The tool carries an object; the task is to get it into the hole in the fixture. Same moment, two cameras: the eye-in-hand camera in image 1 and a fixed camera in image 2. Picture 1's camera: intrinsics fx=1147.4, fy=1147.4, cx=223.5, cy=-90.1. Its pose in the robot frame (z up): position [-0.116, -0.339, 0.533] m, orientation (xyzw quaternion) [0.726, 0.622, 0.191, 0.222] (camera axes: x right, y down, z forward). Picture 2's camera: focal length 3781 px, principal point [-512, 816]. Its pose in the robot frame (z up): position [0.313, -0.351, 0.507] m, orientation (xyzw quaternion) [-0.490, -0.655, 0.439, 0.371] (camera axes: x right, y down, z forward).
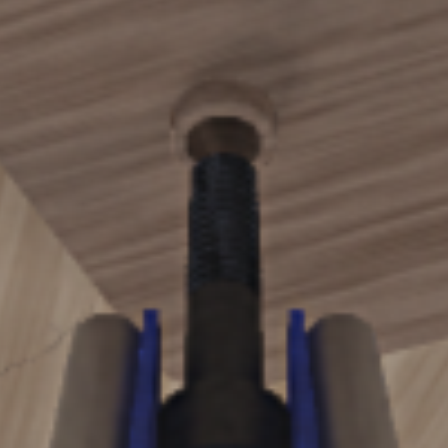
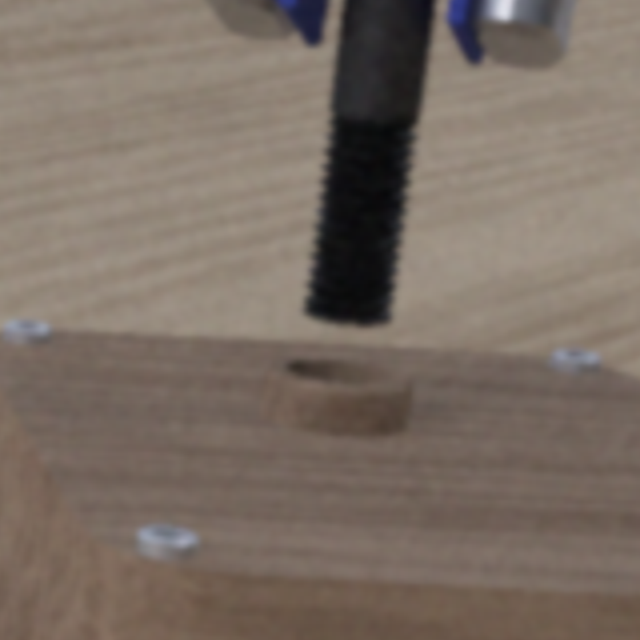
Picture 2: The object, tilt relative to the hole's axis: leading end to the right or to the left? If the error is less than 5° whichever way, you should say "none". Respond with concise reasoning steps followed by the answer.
Leading end at [347, 317]
20 mm back along its center line: [378, 85]
If it were straight, that would be at [378, 85]
The difference has a component of 0.0 px to the left
At about 12.08 px/mm, that's 0.0 / 12.08 = 0.0 mm
Its rear end leans asin(0.0 / 20) = 0° that way
Answer: none
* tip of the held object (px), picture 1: [224, 174]
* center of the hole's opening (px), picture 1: [223, 143]
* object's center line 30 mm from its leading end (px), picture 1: [224, 418]
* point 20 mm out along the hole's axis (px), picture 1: [223, 285]
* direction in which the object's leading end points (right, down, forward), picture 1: [0.00, -0.56, 0.83]
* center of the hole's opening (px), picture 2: [339, 371]
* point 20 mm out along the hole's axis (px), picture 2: [370, 141]
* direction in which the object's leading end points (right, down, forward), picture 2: [-0.06, 0.94, 0.34]
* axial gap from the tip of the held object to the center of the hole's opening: 4.8 mm
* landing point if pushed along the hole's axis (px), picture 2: [339, 371]
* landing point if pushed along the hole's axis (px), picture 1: [223, 144]
